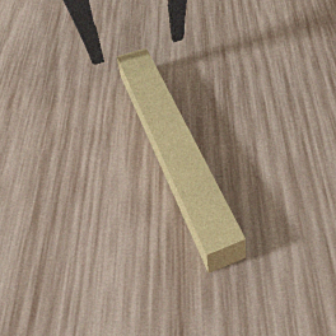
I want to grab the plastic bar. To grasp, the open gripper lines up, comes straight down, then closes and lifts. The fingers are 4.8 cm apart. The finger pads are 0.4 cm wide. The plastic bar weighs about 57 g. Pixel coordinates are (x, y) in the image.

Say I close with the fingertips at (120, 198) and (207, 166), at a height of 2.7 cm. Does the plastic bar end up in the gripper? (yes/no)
no
